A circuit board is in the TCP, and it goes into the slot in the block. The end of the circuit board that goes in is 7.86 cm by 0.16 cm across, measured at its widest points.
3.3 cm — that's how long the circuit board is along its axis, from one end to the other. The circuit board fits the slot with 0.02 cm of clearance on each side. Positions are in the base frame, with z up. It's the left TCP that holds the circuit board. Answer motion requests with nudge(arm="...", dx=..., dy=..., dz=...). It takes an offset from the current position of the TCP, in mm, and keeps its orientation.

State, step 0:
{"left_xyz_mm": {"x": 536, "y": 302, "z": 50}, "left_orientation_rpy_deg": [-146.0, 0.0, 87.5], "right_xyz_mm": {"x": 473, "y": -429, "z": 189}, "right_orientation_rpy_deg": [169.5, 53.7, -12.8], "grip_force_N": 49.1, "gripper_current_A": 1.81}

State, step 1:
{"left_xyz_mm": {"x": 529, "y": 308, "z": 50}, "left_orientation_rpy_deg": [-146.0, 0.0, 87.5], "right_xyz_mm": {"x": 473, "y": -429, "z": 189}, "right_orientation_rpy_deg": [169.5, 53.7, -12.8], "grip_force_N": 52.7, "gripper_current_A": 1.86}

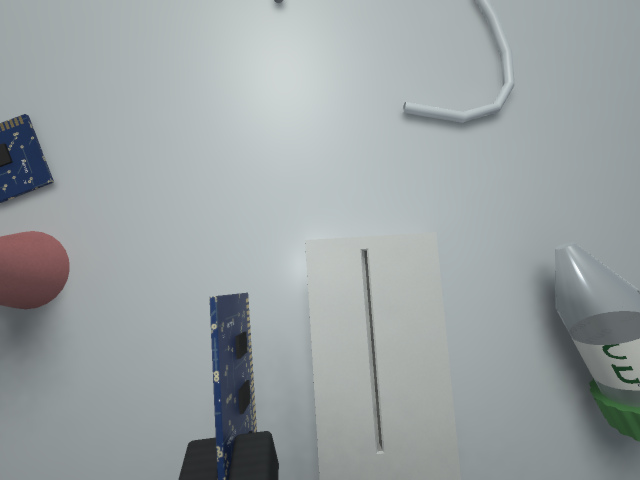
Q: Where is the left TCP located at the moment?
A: {"x": 529, "y": 308, "z": 50}
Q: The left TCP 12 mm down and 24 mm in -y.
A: nudge(arm="left", dx=0, dy=-24, dz=-12)
